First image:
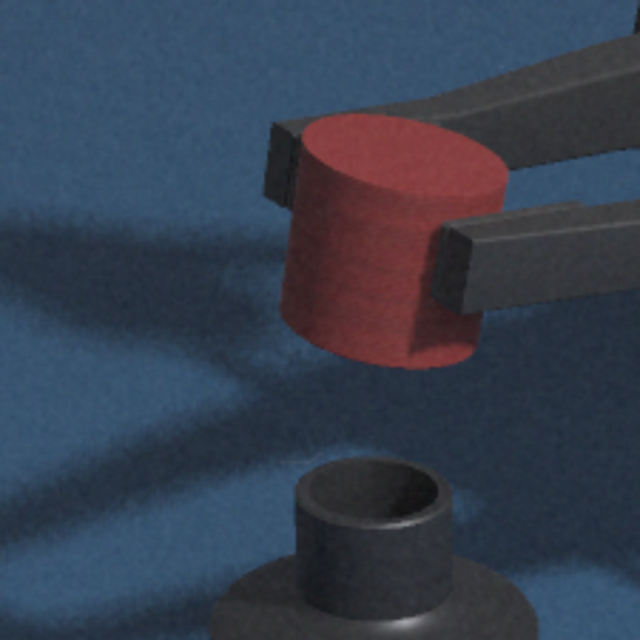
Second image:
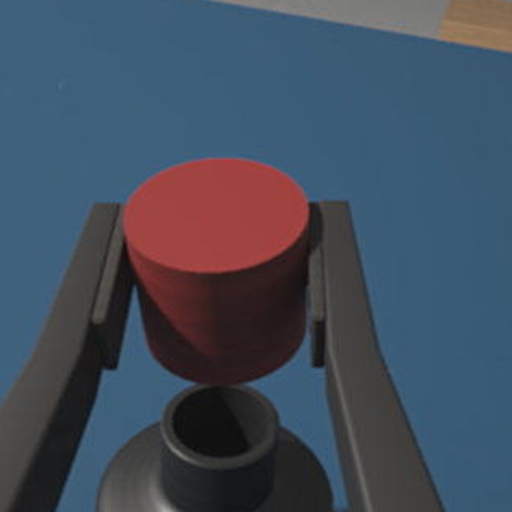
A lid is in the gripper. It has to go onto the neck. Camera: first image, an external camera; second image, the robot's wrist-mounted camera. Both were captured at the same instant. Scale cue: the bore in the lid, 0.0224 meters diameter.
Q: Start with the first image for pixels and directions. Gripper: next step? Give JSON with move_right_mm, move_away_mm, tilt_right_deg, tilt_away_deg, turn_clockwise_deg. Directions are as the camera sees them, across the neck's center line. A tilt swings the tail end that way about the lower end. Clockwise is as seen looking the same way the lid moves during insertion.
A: {"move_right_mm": -0.9, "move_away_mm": -0.7, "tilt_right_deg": -9, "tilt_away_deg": 0, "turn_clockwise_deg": 0}
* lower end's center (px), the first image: x=379, y=325
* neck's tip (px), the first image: x=373, y=489
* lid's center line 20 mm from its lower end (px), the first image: x=403, y=172
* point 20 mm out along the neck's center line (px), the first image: x=372, y=344
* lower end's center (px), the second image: x=226, y=324
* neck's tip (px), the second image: x=221, y=420
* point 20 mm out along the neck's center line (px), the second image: x=226, y=330
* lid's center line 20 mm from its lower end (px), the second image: x=217, y=223
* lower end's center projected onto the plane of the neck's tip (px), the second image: x=220, y=425
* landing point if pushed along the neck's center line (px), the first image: x=380, y=487
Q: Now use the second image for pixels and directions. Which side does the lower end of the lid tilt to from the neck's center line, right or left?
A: right
